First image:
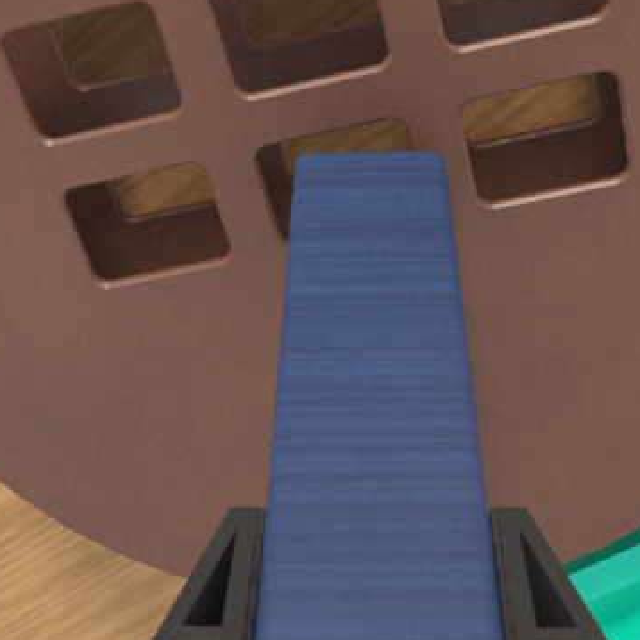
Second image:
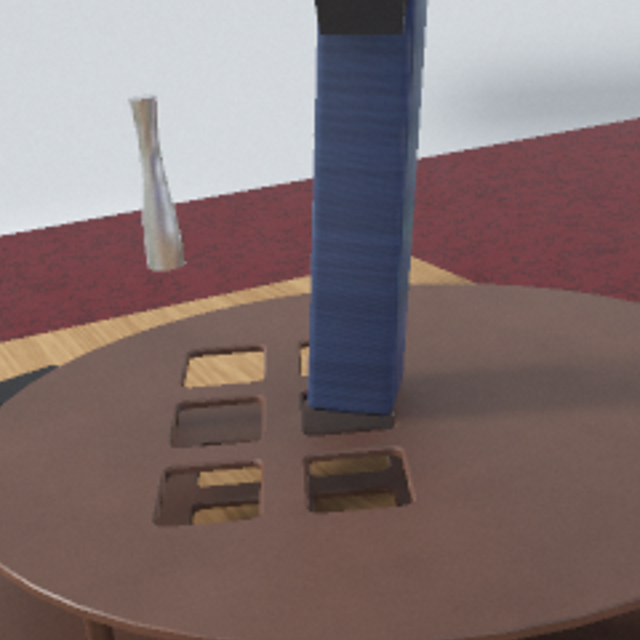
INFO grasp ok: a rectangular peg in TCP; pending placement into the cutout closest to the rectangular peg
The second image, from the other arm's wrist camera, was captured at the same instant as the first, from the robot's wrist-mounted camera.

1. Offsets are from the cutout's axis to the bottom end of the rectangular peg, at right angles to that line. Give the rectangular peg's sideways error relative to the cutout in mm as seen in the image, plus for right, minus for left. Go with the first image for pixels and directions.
+6 mm
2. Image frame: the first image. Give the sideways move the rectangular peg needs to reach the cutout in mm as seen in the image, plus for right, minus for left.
-6 mm
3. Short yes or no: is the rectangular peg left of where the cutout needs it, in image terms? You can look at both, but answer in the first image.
No
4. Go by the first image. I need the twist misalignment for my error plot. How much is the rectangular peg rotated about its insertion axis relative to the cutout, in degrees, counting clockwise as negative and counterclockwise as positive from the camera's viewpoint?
-12°
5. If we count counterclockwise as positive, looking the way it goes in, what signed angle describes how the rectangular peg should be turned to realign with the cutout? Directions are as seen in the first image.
12°
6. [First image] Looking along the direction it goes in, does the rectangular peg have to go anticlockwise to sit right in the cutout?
Yes
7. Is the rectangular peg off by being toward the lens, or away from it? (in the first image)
Away from the lens, 1 mm.
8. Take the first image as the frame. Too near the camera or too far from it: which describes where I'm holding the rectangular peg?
Too far from it.
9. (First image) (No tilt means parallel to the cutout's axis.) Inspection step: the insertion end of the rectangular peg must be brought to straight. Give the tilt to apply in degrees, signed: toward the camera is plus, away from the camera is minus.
-6°
